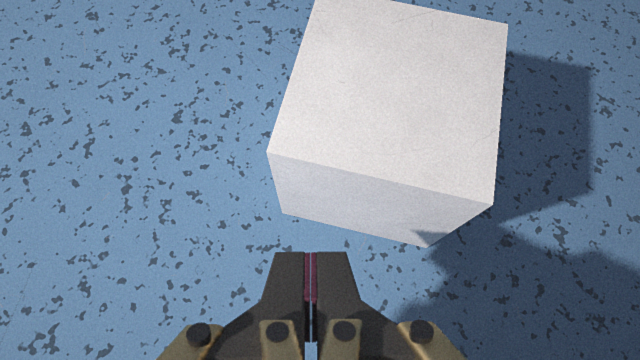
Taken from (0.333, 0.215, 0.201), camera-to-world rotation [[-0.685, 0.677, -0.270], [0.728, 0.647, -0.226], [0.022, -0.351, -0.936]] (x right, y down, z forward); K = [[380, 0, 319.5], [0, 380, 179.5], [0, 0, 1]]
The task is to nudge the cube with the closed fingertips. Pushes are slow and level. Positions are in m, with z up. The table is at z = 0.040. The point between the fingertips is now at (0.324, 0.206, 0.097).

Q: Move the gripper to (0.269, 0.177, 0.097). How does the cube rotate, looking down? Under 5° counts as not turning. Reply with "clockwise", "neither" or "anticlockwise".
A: clockwise

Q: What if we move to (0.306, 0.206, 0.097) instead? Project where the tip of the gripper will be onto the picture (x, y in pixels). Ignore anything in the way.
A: (354, 225)

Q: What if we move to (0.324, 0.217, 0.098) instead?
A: (339, 300)

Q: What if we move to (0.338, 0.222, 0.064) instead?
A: (315, 350)

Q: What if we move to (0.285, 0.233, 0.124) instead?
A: (526, 207)

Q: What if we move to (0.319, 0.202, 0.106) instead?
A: (312, 242)

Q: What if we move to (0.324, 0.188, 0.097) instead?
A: (263, 227)

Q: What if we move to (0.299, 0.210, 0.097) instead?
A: (382, 215)
